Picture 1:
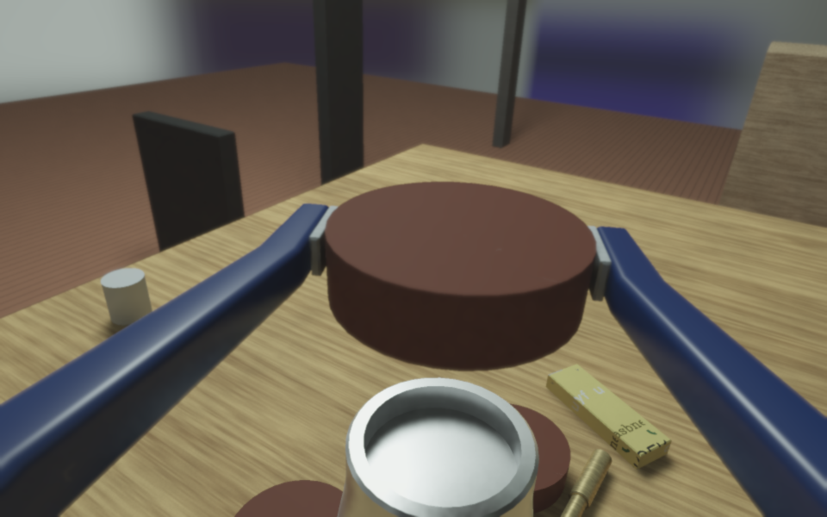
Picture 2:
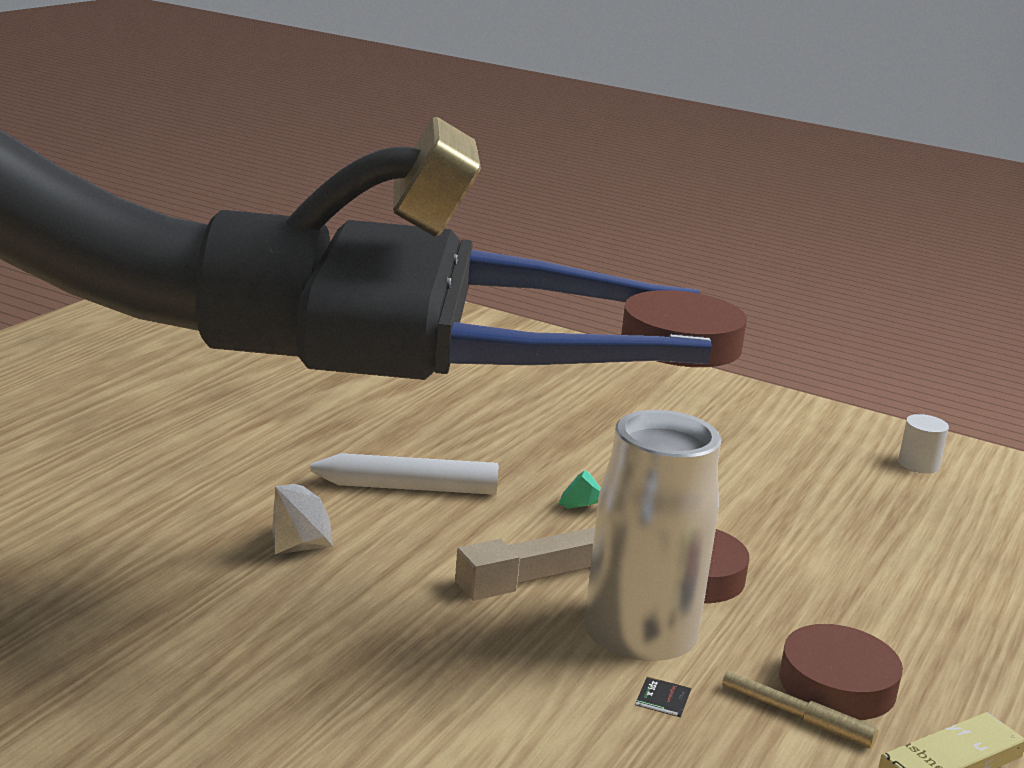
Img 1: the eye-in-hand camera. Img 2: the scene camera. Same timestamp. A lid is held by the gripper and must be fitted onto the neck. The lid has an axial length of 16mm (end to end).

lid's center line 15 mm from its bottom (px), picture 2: [685, 313]

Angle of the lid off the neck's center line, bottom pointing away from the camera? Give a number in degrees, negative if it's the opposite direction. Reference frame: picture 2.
-0.2
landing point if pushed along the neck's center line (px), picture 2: [669, 431]
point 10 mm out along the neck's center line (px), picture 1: [444, 409]
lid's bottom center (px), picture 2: [681, 343]
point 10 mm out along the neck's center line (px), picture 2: [671, 412]
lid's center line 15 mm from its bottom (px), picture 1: [458, 231]
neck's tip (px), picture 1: [441, 438]
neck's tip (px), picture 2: [668, 431]
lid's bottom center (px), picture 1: [453, 291]

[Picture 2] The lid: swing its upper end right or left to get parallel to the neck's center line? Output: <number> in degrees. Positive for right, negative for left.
-0.1
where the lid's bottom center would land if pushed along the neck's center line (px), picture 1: [442, 438]
